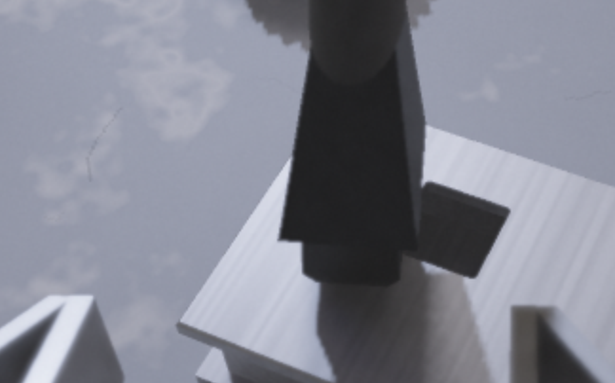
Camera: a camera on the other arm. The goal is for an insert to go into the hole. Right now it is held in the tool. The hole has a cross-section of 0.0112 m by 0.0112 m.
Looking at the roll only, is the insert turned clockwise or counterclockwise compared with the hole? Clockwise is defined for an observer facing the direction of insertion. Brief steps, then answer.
Across its tip, its midline runs from (316, 253) to (392, 258)
Matched to the hole, that would run from (321, 243) to (389, 269)
So it's rolled about 22° counterclockwise
Answer: Counterclockwise
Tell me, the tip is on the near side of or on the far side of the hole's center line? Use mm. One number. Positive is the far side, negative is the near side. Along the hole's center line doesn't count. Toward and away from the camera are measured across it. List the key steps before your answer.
Tip at (354, 256), hole at (450, 228)
Gap along the axis ≈ 1.1 mm
Pushed straight in, it lands at (355, 261)
Its miss has a component of 25.5 px to the near side
Scale that way ≈ 6.99 px/mm
Offset = 25.5 / 6.99 = 3.6 mm
Answer: -3.6
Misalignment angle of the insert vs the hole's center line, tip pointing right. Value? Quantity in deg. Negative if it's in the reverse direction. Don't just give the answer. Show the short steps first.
Tip at (354, 256)
30 mm back along its center line: (358, 44)
If it were straight, that would be at (329, 74)
The difference has a component of 29.8 px right
At about 10.55 px/mm, that's 29.8 / 10.55 = 2.8 mm
Its tail end leans asin(2.8 / 30) = 5° that way, so its tip points left
Answer: -5
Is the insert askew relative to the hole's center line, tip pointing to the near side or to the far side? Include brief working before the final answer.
If it were straight, the insert would be seen about 35° from end-on
It's seen about 43° from end-on
Its tail end leans 43 - 35 = 8° to the far side, so its tip points to the near side
Answer: Near side
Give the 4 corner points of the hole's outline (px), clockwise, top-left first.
(426, 179), (512, 208), (475, 280), (386, 248)
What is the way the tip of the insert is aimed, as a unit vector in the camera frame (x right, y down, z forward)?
[-0.07, 0.69, 0.72]
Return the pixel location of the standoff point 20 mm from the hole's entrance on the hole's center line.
(447, 115)
